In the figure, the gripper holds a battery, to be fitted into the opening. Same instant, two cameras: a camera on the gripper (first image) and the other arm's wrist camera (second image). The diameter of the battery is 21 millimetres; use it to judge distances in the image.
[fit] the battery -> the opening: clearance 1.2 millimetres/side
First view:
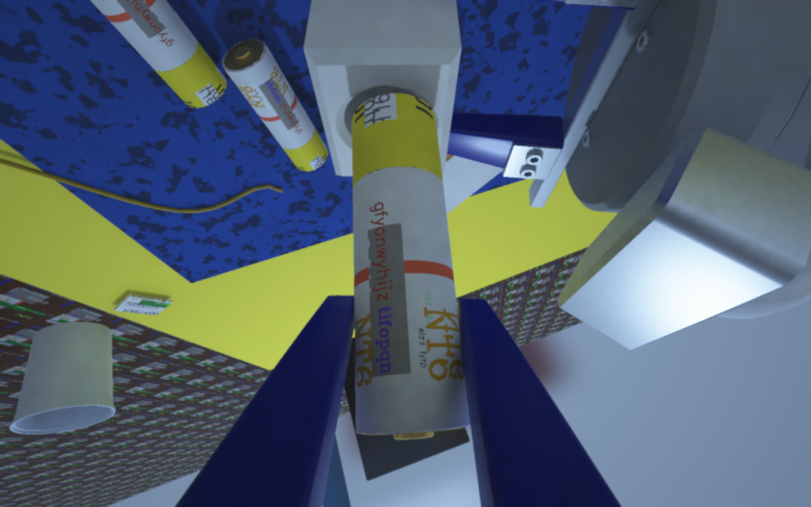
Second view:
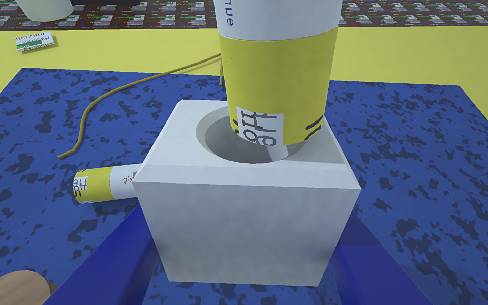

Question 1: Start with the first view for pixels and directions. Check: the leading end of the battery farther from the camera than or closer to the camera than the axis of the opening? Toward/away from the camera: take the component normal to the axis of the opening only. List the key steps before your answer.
The first view: tip at (393, 122), opening at (387, 127)
The second view: tip at (275, 118), opening at (251, 128)
Let g be the gap along the axis, d the offset away from the first view's camera, and s the offset to the right in the first view
s ≈ 1.7 mm
In the first view it looks -1.1 mm out along the axis: 0.71 g + 0.7 d - 0.01 s = -1.1
In the second view it looks 5.5 mm across the axis (right is positive): -1.0 d - 0.03 s = 5.5
Solving: g = 3.9 mm, d = -5.6 mm
Final answer: Closer
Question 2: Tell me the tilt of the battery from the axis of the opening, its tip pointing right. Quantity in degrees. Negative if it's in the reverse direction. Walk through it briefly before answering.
Tip at (393, 122)
50 mm back along its center line: (406, 321)
If it were straight, that would be at (392, 316)
The difference has a component of 14.4 px right
At about 5.06 px/mm, that's 14.4 / 5.06 = 2.8 mm
Its rear end leans asin(2.8 / 50) = 3° that way, so its tip points left
Final answer: -3
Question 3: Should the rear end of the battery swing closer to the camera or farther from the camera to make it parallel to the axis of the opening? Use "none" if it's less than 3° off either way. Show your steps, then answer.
Tip at (393, 122)
50 mm back along its center line: (406, 321)
If it were straight, that would be at (392, 316)
The difference has a component of 6.8 px farther from the camera
At about 1.5 px/mm, that's 6.8 / 1.5 = 4.5 mm
Its rear end leans asin(4.5 / 50) = 5° that way, so its tip points closer to the camera
Final answer: Closer
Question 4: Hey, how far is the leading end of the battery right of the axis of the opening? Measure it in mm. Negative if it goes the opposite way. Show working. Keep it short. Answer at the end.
Tip at (393, 122), opening at (387, 127)
Gap along the axis ≈ 3.9 mm
Pushed straight in, it lands at (394, 111)
Its miss has a component of 6.4 px right
Scale that way ≈ 3.82 px/mm
Offset = 6.4 / 3.82 = 1.7 mm
Final answer: 1.7
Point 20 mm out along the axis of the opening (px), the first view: (386, 188)
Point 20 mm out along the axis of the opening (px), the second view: (255, 41)
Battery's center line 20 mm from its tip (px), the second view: (276, 23)
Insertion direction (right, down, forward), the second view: [-0.02, 0.80, 0.60]
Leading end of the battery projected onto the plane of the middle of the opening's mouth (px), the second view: (274, 132)
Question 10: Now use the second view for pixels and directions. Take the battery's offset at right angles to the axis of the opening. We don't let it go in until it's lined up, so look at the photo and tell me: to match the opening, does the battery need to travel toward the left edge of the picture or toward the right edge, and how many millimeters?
Toward the left edge, 5.6 mm
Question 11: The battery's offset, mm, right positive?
5.6 mm
